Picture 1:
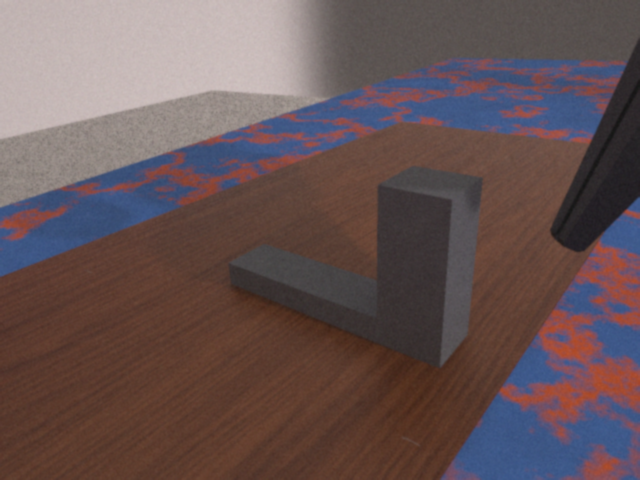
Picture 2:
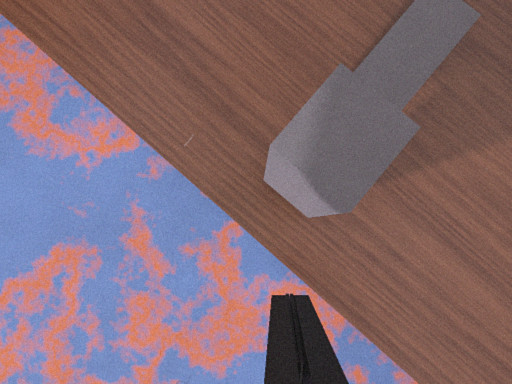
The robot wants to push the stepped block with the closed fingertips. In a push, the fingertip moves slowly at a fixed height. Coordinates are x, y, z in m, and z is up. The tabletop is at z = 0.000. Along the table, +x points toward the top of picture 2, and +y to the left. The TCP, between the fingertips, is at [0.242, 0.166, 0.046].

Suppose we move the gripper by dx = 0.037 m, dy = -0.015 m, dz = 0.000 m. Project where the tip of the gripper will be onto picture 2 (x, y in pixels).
[338, 178]

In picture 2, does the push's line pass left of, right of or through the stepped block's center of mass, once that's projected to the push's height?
Through it

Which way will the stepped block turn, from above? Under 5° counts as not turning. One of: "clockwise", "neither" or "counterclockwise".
neither

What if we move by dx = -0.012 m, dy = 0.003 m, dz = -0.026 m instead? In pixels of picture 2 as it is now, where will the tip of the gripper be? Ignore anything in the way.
[274, 320]

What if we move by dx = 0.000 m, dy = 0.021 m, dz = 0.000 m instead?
[217, 303]

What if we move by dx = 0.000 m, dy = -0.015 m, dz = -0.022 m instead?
[324, 289]

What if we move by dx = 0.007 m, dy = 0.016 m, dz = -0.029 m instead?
[240, 267]

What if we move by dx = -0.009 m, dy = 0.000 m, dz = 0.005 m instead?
[291, 341]
